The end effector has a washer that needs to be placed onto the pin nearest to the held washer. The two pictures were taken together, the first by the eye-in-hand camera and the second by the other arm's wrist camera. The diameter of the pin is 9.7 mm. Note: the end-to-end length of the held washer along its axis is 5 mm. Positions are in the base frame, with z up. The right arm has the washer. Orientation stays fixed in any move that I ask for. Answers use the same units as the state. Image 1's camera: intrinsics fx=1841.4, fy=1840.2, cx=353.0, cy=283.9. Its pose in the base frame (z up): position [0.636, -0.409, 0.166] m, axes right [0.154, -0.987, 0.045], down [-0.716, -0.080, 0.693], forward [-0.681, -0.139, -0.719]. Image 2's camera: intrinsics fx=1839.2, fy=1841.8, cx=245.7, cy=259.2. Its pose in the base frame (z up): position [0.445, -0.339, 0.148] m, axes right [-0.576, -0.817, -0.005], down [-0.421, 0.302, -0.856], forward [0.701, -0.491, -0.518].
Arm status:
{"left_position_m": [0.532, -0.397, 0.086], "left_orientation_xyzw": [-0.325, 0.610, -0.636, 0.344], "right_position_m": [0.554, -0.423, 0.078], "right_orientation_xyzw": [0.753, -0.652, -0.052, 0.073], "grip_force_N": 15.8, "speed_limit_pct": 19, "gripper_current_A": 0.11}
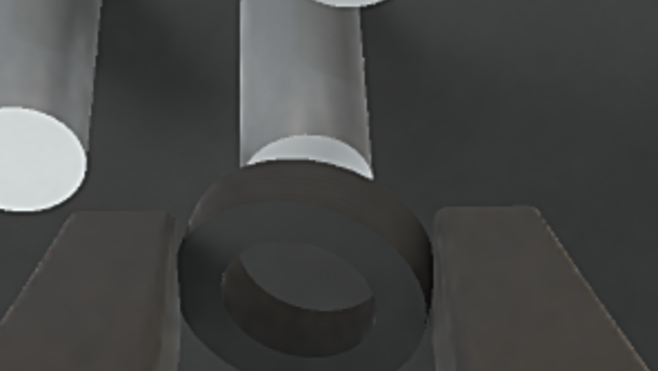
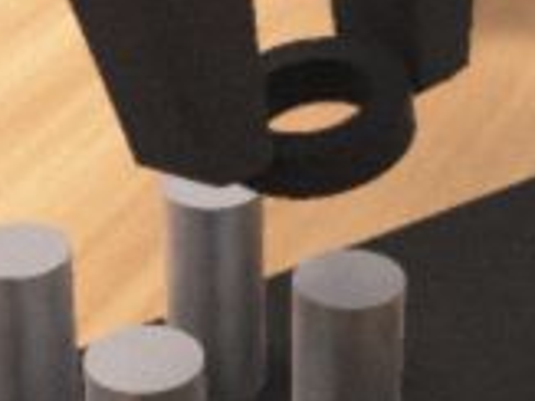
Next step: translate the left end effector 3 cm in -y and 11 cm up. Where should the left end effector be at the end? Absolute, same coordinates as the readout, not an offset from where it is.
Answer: [0.532, -0.427, 0.196]
